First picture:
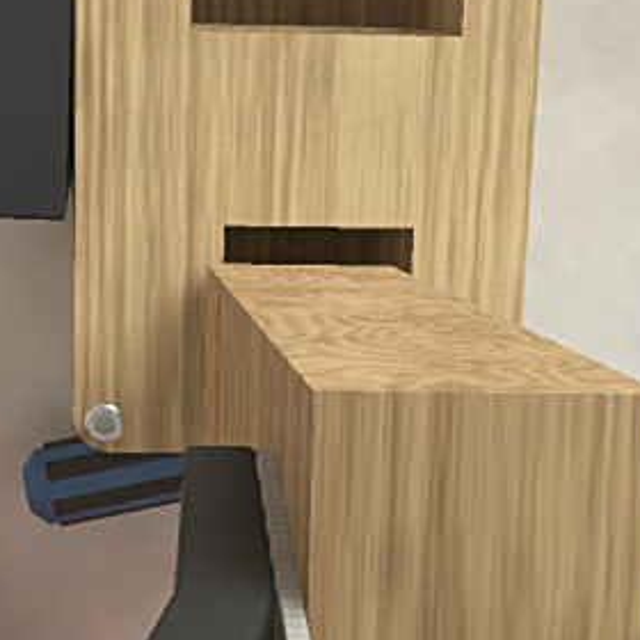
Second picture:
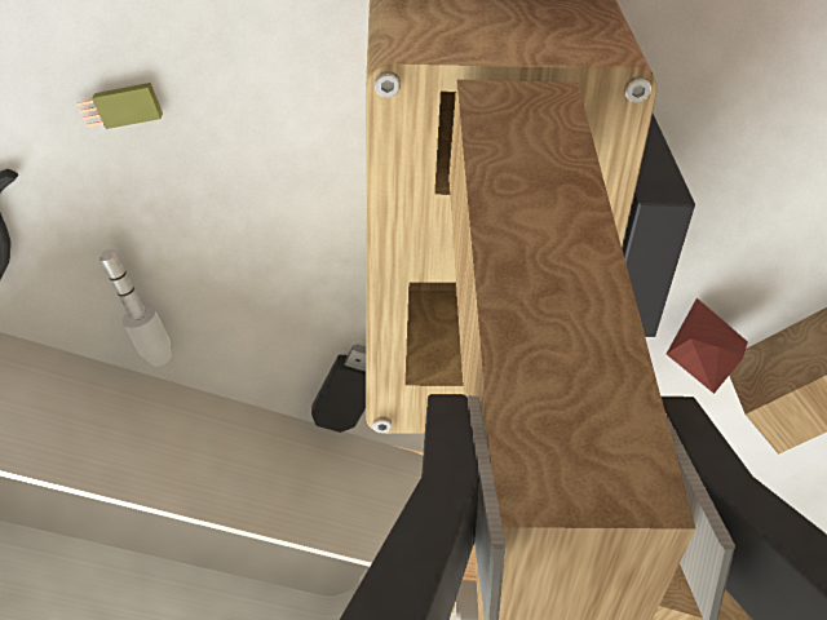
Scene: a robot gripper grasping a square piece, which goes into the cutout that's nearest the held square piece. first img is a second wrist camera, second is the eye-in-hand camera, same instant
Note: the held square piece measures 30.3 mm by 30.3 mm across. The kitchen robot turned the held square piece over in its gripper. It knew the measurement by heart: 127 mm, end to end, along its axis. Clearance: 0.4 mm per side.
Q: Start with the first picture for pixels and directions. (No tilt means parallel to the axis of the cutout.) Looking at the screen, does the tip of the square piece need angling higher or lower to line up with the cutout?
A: Higher
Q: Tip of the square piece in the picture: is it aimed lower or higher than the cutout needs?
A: lower
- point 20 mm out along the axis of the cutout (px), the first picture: [333, 347]
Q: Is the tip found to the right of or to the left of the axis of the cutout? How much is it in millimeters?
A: left, 3.3 mm
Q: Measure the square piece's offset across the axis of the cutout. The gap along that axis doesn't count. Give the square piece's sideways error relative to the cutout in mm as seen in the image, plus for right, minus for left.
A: -3.3 mm
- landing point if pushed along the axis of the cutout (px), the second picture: [509, 127]
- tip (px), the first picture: [297, 357]
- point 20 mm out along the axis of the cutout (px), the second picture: [502, 186]
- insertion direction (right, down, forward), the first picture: [-0.04, -0.19, 0.98]
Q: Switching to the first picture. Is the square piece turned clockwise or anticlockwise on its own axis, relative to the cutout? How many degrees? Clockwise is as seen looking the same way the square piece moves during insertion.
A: 0 degrees
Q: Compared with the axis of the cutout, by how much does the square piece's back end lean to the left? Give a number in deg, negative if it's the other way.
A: 0
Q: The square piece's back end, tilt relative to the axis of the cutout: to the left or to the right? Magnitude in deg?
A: 0 degrees
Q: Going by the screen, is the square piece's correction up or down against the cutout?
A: The correction is up on the screen.
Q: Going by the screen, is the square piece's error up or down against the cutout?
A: The error is down on the screen.
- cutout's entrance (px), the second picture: [495, 146]
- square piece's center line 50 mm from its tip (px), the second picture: [530, 261]
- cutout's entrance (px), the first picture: [315, 320]
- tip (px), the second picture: [510, 132]
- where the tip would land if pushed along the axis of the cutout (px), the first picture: [295, 353]
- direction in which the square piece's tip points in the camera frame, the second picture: [-0.01, -0.71, 0.70]
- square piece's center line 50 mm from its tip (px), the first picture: [345, 410]
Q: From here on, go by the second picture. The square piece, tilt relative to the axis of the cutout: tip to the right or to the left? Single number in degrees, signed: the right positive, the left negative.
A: 2
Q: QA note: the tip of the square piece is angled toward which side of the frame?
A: Right
